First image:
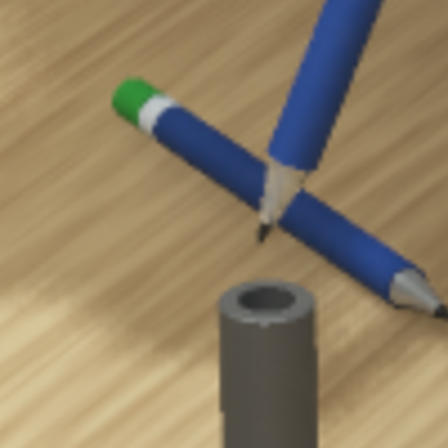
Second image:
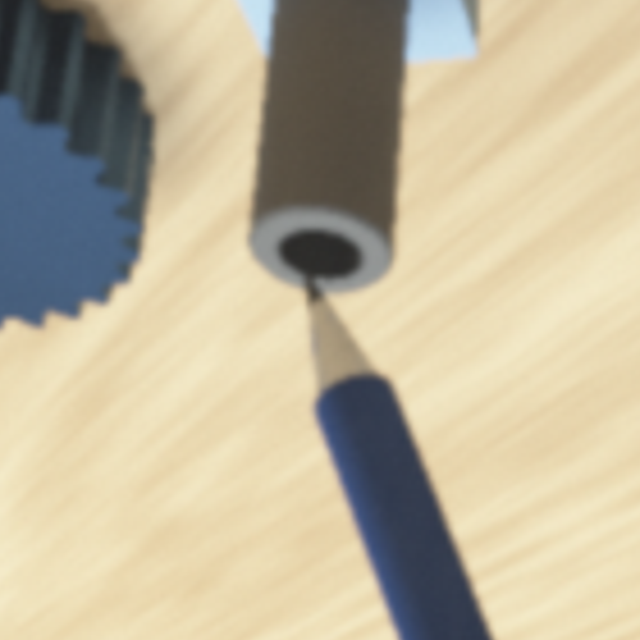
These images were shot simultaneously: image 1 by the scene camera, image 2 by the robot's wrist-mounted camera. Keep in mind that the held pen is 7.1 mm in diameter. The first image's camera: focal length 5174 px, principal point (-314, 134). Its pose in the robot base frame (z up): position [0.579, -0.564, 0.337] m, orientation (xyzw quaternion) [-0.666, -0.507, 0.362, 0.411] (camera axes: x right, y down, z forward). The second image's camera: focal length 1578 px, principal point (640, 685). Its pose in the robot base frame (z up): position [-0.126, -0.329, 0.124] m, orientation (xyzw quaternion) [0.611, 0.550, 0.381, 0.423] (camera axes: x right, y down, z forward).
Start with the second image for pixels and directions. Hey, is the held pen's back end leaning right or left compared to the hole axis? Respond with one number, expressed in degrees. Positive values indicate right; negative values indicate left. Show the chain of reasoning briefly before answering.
Leading end at (307, 278)
30 mm back along its center line: (423, 579)
If it were straight, that would be at (279, 602)
The difference has a component of 140.3 px right
At about 12.91 px/mm, that's 140.3 / 12.91 = 10.9 mm
Its back end leans asin(10.9 / 30) = 21° that way, so its leading end points left
Answer: 21
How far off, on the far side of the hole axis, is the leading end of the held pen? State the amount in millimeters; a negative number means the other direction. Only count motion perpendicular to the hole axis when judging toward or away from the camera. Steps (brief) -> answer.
The second image: leading end at (307, 278), hole at (321, 254)
The first image: leading end at (259, 242), hole at (266, 299)
Let g be the gap along the axis, d the offset away from the second image's camera, and s the offset to the right in the second image
s ≈ -0.9 mm
In the second image it looks 2.1 mm out along the axis: 0.82 g + 0.57 d = 2.1
In the first image it looks 7.6 mm out along the axis: 0.9 g - 0.43 d - 0.01 s = 7.6
Solving: g = 6.0 mm, d = -5.0 mm
Answer: -5.0
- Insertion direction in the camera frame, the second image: [0.00, -0.94, 0.35]
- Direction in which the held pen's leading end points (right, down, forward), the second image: [-0.37, -0.87, 0.31]
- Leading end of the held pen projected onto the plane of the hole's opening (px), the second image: (313, 219)
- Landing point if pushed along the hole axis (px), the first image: (260, 283)
